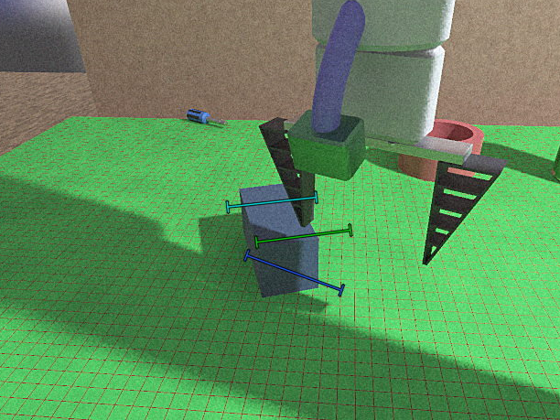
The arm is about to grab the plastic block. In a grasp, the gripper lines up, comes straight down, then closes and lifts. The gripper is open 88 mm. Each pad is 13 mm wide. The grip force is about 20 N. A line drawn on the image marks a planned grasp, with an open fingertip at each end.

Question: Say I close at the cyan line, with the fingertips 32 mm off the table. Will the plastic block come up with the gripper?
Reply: Yes
